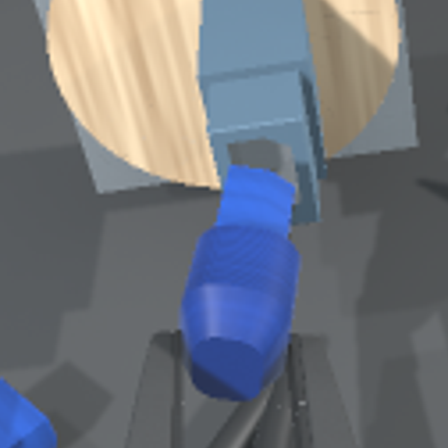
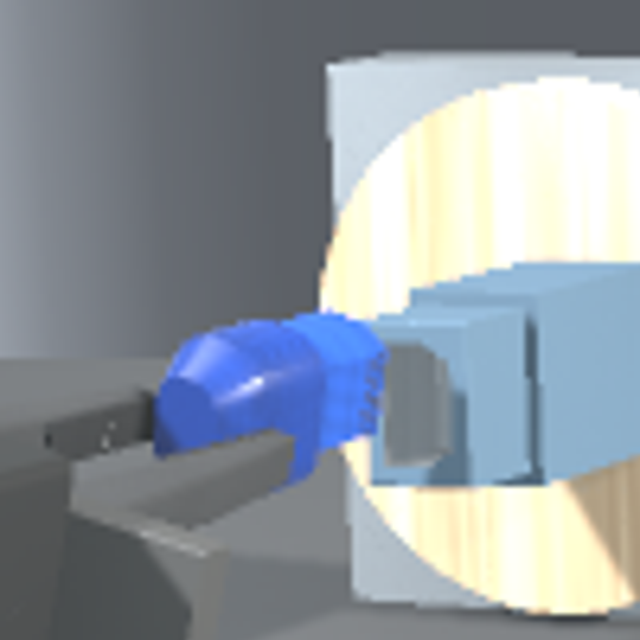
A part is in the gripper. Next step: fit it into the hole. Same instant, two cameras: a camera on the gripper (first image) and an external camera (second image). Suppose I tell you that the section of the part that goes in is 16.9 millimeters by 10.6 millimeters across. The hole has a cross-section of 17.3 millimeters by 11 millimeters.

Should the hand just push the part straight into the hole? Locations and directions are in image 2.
No. Swing the part's back end 10 deg closer to the camera, pivoting on its tip. Turn it 14 deg counterclockwise, as seen from its back end. Move the part 5.7 mm down in the image and 1.3 mm farther from the camera. Then slide it straight in.
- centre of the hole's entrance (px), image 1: [265, 178]
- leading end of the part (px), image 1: [259, 208]
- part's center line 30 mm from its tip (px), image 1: [231, 349]
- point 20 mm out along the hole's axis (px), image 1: [267, 251]
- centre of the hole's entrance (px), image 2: [416, 405]
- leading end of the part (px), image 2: [352, 379]
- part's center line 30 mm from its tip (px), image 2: [205, 424]
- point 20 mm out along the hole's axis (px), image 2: [341, 427]
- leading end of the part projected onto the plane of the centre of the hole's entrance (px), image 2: [412, 362]
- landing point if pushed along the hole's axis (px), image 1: [258, 152]
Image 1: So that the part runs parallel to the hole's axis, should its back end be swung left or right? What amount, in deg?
right, 8 deg
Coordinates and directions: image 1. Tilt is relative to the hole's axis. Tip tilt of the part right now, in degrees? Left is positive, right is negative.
-8°
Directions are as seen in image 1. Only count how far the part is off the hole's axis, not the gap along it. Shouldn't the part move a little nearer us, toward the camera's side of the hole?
No
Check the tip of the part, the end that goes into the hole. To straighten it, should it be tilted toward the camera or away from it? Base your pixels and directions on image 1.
Away from it
